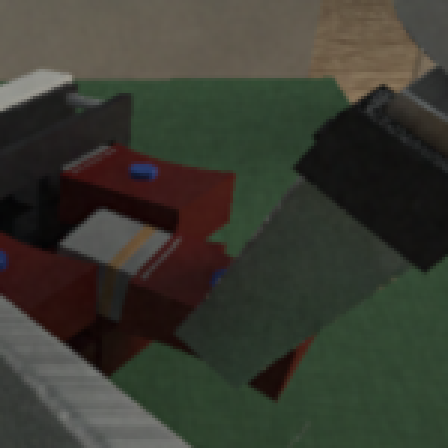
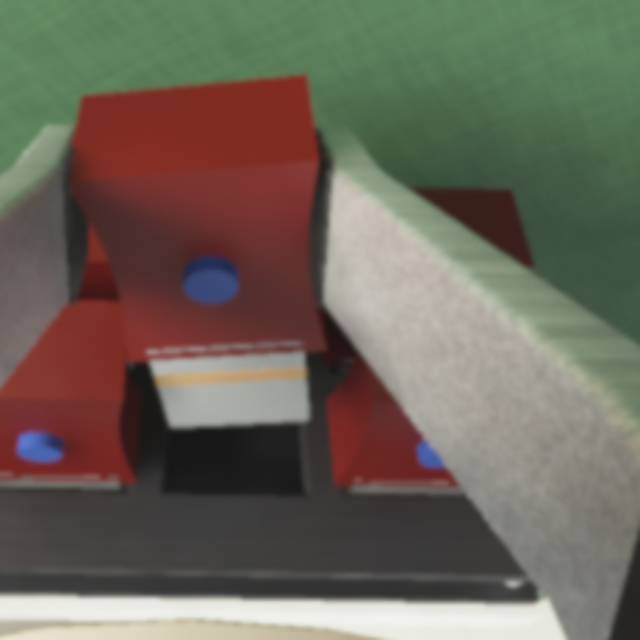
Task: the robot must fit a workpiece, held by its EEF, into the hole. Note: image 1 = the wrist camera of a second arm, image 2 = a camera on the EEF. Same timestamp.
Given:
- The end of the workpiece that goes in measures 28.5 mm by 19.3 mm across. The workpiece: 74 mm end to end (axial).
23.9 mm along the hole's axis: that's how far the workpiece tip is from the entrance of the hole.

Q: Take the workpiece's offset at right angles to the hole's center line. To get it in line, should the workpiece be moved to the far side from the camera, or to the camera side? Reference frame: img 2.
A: To the camera side, 4 mm.

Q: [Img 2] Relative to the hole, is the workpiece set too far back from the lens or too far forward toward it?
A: Too far back from the lens, 4 mm.

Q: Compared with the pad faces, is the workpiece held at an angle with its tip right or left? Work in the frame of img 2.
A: Right

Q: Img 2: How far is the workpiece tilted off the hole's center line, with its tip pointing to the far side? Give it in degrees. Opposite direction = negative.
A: -7

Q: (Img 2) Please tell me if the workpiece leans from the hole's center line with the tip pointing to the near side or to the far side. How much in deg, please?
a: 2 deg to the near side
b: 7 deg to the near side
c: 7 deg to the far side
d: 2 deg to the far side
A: b

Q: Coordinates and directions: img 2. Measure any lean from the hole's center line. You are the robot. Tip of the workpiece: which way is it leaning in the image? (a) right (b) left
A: a

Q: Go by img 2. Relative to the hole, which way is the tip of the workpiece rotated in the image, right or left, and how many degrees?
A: Right, 9 degrees

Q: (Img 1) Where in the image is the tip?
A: (75, 249)

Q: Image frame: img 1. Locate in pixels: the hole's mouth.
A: (20, 219)

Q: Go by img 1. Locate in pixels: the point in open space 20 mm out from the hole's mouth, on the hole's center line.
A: (65, 236)

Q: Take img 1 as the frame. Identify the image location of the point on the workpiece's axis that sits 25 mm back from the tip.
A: (144, 277)

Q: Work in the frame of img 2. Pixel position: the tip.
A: (238, 383)

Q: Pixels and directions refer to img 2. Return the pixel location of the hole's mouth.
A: (234, 439)

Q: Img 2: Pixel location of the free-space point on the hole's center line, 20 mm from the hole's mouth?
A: (238, 407)

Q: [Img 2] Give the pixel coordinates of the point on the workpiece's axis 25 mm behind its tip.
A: (226, 315)

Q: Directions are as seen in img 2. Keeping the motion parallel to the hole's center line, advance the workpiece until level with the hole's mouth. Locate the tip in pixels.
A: (234, 424)

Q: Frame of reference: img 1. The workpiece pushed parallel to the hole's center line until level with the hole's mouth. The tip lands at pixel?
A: (20, 228)
